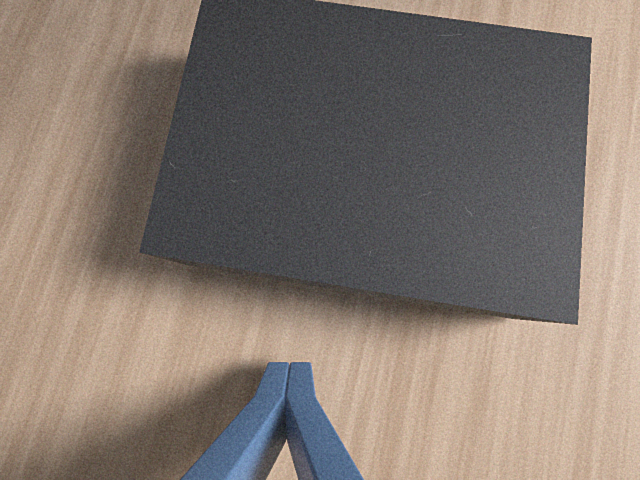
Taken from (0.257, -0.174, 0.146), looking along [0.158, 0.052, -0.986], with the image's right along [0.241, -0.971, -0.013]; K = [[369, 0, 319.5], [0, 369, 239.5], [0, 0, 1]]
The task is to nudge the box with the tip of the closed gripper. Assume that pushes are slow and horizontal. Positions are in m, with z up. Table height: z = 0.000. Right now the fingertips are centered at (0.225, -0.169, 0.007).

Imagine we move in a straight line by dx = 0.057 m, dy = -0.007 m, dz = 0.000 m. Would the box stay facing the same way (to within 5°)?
Yes.

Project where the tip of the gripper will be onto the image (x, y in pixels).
(345, 236)

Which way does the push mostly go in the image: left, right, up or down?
up

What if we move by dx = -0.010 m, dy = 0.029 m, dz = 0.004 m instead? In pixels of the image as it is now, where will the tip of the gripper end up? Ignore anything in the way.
(201, 393)

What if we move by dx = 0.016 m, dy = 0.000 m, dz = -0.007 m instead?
(302, 337)

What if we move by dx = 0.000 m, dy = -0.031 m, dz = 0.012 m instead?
(379, 416)

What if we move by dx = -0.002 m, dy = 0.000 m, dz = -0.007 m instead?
(290, 384)

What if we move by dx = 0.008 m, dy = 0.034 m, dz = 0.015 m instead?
(192, 342)

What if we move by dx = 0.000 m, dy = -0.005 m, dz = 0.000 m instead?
(302, 386)
